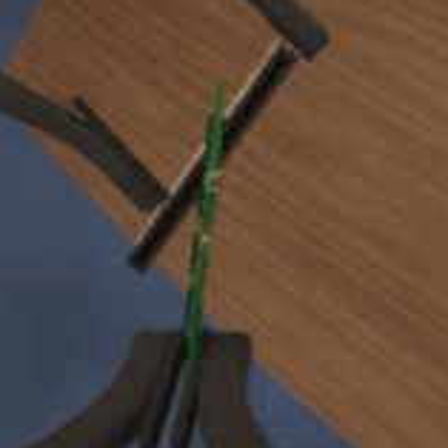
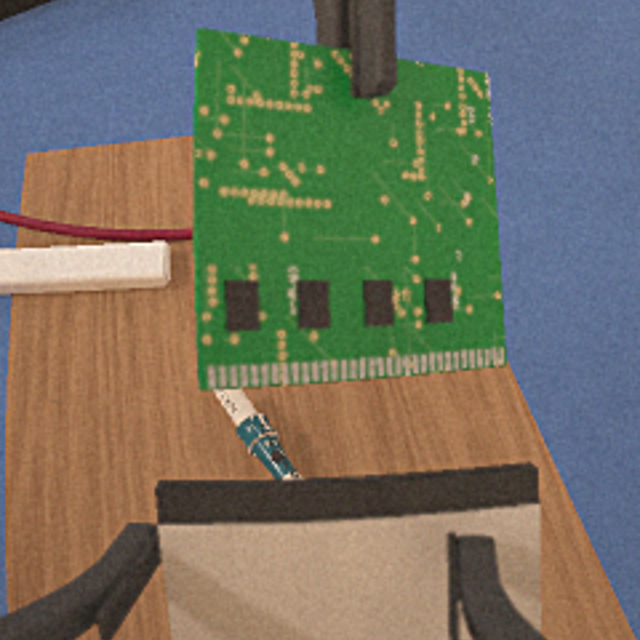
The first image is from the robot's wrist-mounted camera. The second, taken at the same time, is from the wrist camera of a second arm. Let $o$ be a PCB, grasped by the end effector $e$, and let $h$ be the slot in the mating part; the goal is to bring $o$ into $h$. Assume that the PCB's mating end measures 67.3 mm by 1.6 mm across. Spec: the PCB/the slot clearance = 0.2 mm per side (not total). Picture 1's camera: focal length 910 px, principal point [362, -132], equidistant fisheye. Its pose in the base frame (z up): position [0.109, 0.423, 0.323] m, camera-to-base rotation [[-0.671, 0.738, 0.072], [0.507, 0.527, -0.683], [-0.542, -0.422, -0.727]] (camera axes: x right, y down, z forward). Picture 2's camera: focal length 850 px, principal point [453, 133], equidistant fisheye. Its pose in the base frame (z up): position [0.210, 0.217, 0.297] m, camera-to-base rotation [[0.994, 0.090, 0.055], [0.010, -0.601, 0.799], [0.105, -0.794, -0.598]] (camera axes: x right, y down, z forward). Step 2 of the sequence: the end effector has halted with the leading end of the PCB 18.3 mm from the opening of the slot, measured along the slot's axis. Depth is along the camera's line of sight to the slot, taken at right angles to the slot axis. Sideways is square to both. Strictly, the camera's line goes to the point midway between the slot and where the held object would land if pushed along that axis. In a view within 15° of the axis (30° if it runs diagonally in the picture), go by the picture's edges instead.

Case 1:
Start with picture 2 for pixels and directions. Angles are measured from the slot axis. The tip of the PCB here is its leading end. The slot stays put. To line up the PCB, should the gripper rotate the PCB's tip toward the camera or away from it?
Rotate the tip 6° away from the camera.

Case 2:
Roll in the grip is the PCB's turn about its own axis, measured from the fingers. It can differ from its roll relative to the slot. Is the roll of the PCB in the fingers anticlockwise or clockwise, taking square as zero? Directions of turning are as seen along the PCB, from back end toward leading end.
clockwise

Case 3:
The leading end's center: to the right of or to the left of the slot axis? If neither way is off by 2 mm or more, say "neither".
right

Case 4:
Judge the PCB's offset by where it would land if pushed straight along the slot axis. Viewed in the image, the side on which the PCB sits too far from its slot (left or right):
Right

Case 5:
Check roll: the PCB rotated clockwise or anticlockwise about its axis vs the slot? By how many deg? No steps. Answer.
26 deg anticlockwise

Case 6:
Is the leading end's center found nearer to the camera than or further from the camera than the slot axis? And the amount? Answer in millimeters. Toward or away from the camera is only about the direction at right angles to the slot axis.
5.5 mm further

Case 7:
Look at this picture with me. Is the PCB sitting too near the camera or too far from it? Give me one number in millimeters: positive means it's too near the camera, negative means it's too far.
-5.5 mm

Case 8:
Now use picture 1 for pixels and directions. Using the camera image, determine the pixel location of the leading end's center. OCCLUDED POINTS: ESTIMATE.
[204, 218]

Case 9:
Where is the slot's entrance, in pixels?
[207, 167]

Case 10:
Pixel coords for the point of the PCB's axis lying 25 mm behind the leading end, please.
[199, 266]

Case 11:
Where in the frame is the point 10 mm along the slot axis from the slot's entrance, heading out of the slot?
[202, 179]

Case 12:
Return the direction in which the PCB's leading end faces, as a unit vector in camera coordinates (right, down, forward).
[-0.12, -0.03, 0.99]

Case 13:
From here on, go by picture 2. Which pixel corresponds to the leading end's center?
[368, 379]

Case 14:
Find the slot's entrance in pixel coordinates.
[348, 480]

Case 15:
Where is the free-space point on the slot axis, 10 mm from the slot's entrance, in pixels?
[345, 429]

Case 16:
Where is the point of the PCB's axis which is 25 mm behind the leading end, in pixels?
[362, 248]

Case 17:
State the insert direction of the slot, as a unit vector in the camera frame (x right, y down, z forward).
[0.03, 0.99, -0.11]

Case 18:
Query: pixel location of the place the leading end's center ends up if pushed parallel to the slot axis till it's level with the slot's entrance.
[372, 471]

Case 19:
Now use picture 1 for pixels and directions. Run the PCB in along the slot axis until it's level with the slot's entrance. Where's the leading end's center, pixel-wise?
[213, 193]

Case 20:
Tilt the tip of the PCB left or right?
Right

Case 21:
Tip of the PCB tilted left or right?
Left

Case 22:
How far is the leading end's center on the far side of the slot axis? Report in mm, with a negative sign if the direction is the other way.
+6.0

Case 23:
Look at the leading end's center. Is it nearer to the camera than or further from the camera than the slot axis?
further
